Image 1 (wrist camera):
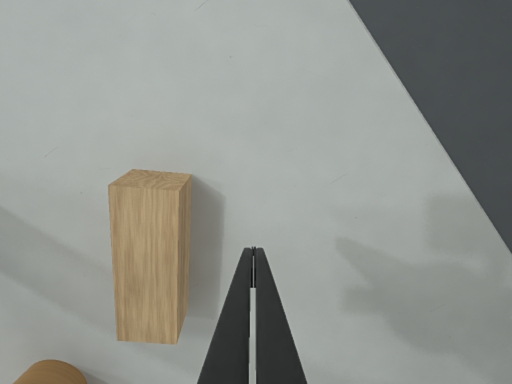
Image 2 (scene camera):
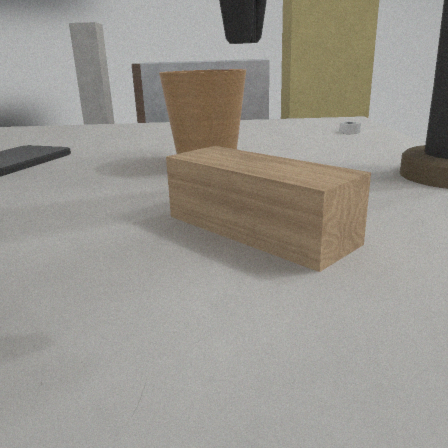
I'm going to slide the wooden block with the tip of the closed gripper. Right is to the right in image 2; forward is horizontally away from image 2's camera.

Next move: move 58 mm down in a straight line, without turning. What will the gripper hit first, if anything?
Nothing
